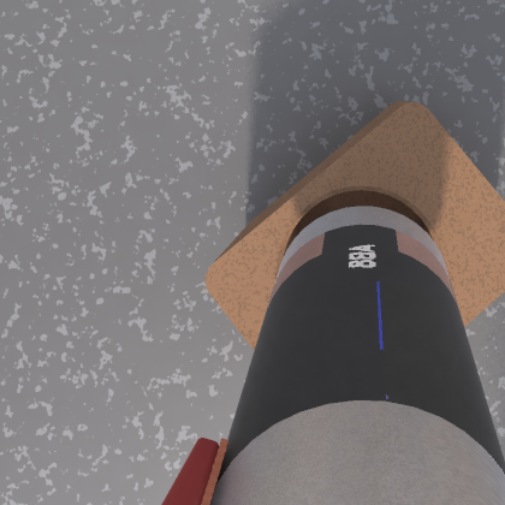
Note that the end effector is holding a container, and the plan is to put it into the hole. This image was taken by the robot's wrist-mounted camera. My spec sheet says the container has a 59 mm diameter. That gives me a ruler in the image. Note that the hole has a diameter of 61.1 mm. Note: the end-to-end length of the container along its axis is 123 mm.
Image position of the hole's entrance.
(360, 272)
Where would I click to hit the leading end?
(363, 285)
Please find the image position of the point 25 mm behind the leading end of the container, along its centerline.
(363, 330)
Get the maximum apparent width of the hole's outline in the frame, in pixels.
164
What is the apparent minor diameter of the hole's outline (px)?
158
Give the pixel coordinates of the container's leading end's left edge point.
(283, 285)
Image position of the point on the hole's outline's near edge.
(361, 191)
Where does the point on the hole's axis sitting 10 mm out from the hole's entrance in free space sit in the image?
(360, 281)
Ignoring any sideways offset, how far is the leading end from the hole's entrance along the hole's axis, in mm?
20.0 mm
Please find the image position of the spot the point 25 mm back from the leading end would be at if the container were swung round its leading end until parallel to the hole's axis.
(363, 314)
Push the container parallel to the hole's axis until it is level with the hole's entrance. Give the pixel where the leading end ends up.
(363, 267)
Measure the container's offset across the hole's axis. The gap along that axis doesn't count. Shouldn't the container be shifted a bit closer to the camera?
No
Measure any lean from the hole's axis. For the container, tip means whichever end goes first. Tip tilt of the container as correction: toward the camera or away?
As correction, the tip should be tilted 11° away from the camera.
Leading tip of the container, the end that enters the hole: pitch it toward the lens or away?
Away
